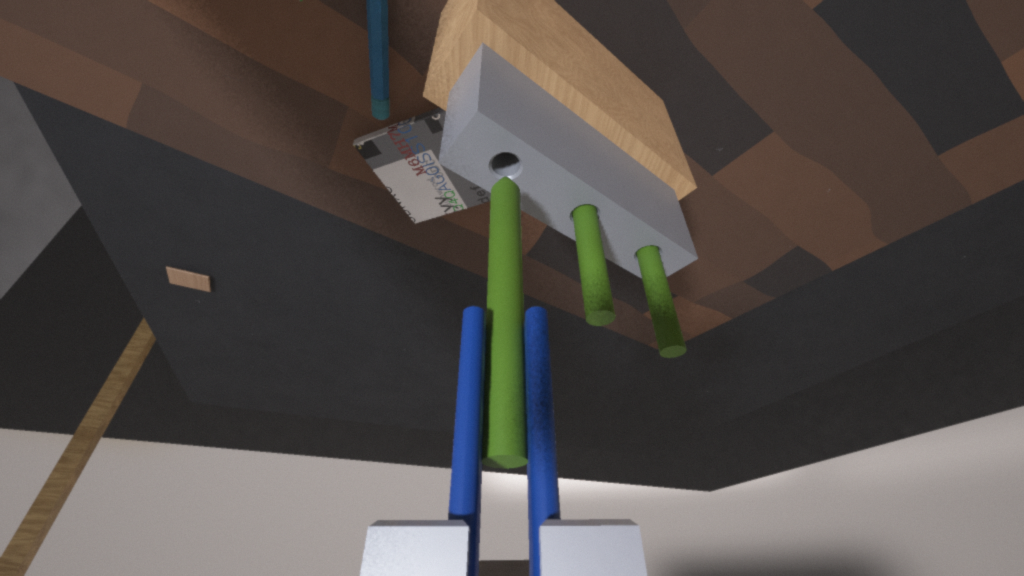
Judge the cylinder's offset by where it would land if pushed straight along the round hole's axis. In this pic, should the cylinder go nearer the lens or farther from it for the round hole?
Farther

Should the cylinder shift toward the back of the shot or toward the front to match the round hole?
Toward the back

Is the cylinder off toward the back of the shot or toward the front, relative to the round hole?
Toward the front
